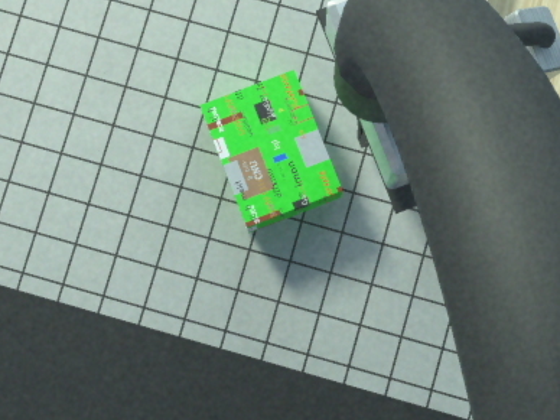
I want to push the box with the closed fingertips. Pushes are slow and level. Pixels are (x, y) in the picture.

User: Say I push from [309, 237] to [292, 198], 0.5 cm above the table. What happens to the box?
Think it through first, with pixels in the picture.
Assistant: In the picture, it goes mostly up.
The center of mass is at [271, 151].
The push's line passes through the center of mass.
Pushing up, through the center of mass, slides it with almost no turn.
Answer: It slides along with almost no turn.
